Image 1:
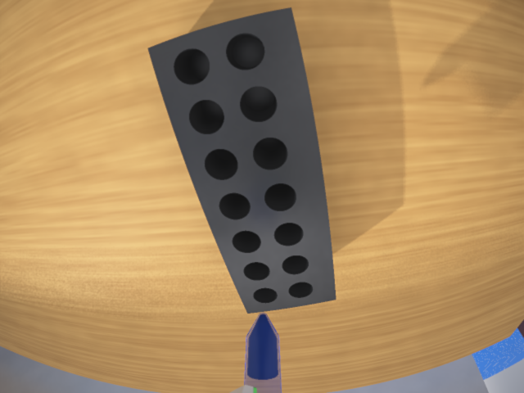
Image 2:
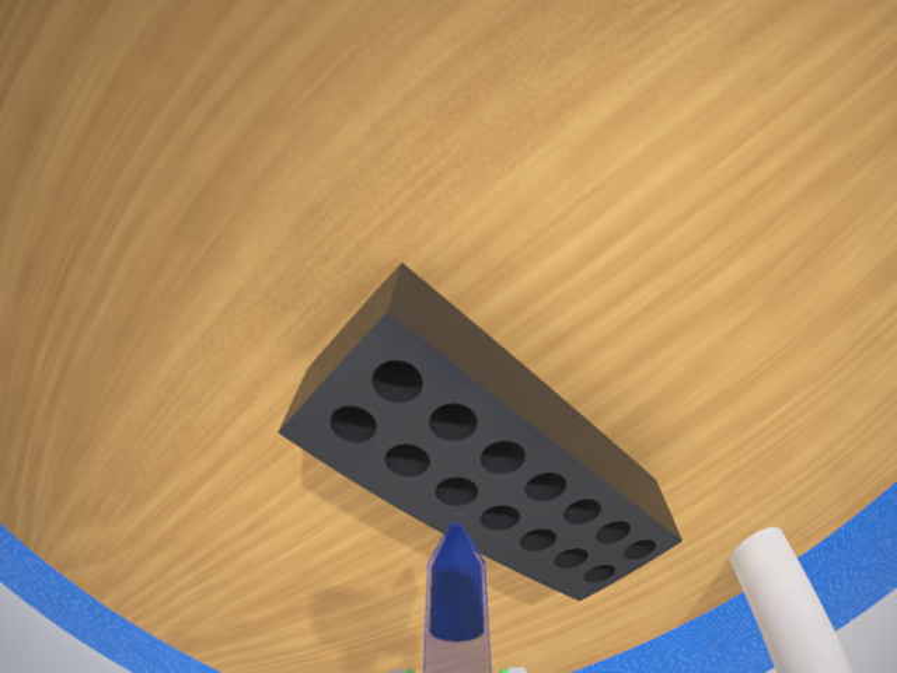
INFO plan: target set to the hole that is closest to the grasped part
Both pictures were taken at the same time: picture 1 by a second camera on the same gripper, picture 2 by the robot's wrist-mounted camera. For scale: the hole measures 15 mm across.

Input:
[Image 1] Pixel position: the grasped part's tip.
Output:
(262, 314)

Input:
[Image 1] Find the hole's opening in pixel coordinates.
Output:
(256, 271)

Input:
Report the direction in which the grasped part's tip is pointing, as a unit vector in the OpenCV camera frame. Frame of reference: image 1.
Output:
[0.00, -0.48, 0.88]

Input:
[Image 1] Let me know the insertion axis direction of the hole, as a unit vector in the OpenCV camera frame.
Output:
[0.01, -0.49, 0.87]

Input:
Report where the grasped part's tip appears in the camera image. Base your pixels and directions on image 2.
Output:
(455, 526)

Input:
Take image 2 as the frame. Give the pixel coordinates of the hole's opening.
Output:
(453, 422)

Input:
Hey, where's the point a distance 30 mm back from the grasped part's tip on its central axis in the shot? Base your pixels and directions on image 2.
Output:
(456, 628)

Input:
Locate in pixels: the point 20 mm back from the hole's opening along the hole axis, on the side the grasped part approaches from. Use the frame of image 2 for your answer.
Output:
(453, 468)

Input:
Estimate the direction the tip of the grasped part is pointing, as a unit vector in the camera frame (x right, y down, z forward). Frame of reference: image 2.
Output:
[0.00, -0.48, 0.88]

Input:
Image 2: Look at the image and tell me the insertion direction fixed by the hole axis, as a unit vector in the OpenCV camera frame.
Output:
[0.00, -0.47, 0.88]

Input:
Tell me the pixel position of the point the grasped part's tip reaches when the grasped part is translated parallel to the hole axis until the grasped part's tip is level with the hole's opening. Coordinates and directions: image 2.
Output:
(454, 440)

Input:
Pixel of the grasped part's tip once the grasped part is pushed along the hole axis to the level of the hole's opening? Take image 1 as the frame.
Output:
(263, 263)

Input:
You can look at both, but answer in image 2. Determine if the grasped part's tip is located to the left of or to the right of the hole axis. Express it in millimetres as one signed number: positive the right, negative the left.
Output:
0

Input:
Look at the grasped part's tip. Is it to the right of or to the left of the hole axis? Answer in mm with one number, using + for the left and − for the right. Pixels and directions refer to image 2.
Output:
0

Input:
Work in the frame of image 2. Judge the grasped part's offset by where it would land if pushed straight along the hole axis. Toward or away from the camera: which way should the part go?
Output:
Toward the camera

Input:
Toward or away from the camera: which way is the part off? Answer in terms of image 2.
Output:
Away from the camera
